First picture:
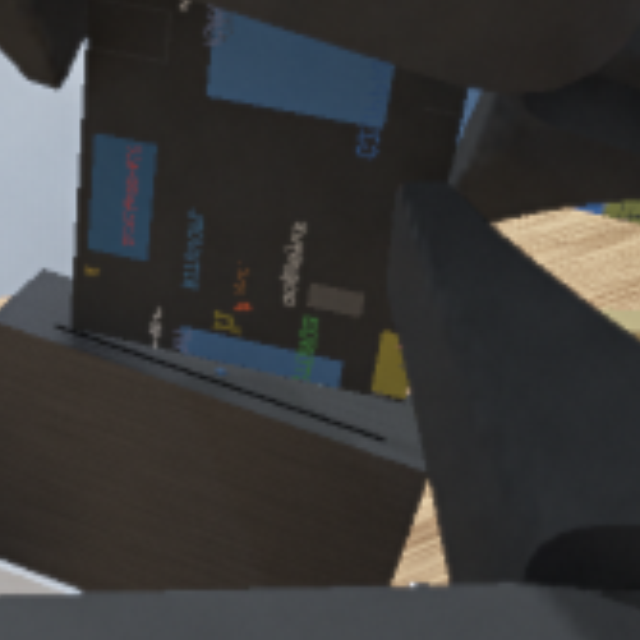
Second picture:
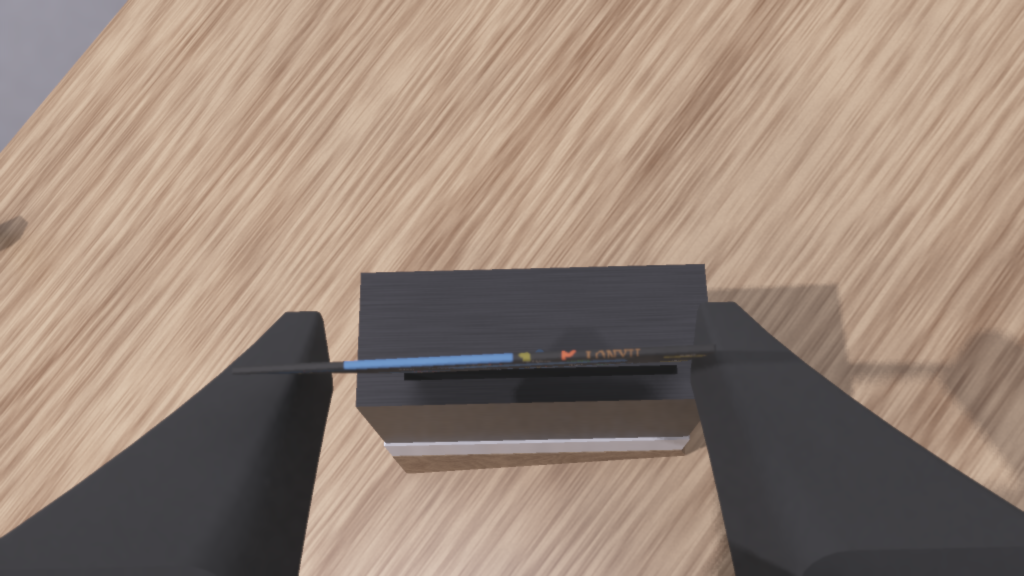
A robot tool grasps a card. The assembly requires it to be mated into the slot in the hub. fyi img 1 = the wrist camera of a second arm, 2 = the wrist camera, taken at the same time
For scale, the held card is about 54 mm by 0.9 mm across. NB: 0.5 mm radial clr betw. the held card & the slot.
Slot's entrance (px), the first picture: [217, 381]
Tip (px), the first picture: [233, 364]
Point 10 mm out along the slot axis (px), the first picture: [234, 324]
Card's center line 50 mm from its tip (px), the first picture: [270, 74]
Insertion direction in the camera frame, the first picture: [-0.26, 0.93, 0.25]
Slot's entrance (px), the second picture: [540, 372]
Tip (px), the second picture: [548, 364]
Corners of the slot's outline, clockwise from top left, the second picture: [406, 371], [674, 364], [675, 374], [406, 380]
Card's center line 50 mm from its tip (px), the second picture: [512, 362]
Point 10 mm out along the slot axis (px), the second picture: [540, 359]
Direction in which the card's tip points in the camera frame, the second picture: [0.14, 0.09, 0.99]
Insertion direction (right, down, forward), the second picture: [0.03, 0.34, 0.94]
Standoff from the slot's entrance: 3 mm
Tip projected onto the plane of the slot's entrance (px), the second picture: [548, 369]
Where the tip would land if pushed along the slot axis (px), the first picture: [227, 383]
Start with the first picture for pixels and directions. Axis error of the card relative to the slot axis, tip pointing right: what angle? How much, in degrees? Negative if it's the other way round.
7.9
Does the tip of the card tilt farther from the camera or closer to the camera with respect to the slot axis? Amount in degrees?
Farther, 14.1 deg
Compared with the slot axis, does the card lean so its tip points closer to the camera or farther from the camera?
Farther
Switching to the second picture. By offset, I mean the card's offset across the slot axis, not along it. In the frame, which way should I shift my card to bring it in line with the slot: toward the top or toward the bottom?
bottom
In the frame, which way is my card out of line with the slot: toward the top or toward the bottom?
top
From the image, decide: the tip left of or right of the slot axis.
Right
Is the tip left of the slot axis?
No
